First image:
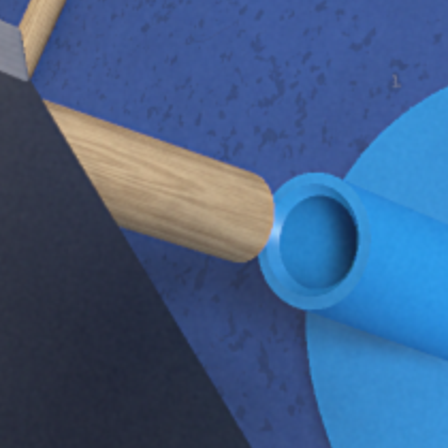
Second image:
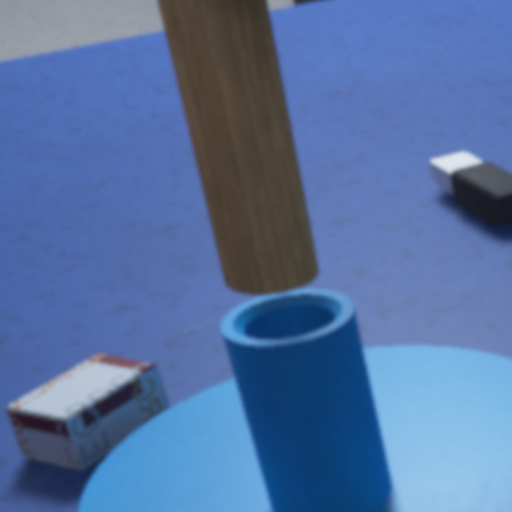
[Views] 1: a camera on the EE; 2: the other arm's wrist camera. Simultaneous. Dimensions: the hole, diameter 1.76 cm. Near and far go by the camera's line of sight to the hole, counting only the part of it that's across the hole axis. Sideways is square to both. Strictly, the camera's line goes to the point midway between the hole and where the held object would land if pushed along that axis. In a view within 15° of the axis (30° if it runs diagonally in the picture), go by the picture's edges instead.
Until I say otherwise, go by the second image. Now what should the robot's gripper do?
Tilt the held workpiece's rear end 3° further from the camera, pivoting on its tip. Shift the held workpiece 1 mm to the right and 6 mm further from the camera. Then guide it straight in.
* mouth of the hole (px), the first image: (309, 238)
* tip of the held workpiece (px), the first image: (240, 216)
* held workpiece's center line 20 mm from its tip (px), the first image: (153, 187)
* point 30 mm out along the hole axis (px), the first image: (184, 189)
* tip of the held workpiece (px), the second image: (272, 275)
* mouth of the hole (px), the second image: (288, 316)
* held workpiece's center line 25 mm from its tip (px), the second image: (246, 154)
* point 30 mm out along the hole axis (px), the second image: (253, 176)
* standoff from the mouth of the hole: 12 mm
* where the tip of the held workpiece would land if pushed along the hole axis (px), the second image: (285, 328)
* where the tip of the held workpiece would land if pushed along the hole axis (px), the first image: (286, 233)

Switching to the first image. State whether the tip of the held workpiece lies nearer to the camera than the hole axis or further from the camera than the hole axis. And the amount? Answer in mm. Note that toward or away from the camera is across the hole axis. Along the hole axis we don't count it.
6 mm further

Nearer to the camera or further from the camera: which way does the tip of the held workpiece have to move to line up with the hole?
nearer

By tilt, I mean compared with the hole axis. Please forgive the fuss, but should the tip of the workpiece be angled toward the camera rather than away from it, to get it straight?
No

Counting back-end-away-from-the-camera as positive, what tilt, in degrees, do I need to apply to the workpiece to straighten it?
-2 degrees
